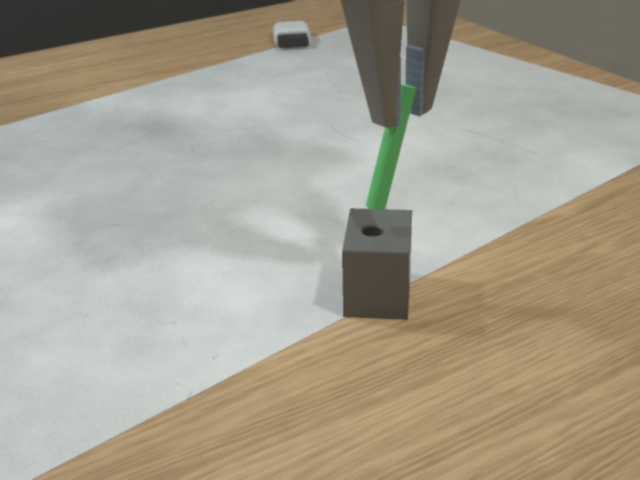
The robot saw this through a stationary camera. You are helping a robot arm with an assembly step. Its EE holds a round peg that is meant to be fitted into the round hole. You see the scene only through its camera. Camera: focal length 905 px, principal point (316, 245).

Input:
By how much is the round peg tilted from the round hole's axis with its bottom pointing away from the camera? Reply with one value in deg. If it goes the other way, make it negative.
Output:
-15

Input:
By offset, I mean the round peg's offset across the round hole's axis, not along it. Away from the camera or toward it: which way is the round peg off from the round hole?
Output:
away

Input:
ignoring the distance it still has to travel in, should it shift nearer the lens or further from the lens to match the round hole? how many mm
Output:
nearer the lens, 2 mm
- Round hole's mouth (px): (372, 230)
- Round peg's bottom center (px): (375, 207)
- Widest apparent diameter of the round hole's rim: 21 px
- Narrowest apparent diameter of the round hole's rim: 10 px
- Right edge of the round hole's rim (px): (383, 230)
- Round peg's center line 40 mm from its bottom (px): (403, 96)
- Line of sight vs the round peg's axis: 78°
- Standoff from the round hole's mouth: 8 mm
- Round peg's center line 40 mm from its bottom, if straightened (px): (375, 101)
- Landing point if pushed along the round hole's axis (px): (375, 228)
